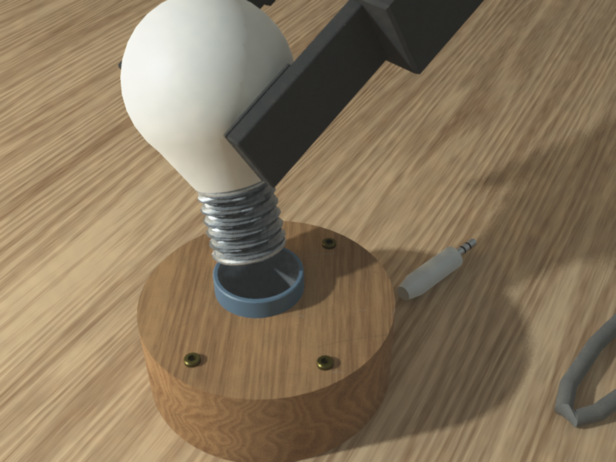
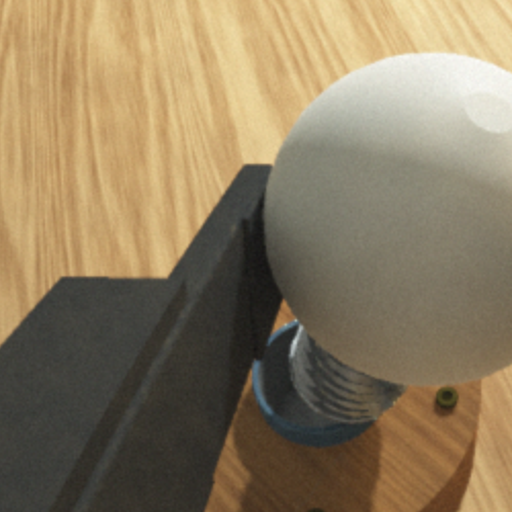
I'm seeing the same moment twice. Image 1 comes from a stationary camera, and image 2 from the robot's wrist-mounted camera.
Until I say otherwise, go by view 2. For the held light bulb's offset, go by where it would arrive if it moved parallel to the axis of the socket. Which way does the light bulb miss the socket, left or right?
right
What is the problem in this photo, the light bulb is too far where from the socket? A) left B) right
B
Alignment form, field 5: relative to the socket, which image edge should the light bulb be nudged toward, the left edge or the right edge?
Left edge
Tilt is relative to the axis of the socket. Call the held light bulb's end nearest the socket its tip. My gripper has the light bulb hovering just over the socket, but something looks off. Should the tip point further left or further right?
Further right.
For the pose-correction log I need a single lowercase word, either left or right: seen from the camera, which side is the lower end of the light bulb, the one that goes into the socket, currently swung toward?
left
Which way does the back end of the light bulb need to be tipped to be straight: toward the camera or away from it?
The back end needs to be tipped away from the camera.
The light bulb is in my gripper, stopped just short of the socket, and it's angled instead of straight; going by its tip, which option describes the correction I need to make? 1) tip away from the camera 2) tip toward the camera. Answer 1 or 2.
2
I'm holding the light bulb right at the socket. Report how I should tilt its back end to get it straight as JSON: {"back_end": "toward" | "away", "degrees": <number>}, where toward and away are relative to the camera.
{"back_end": "away", "degrees": 7}
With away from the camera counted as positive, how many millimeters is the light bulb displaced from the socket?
-3.4 mm
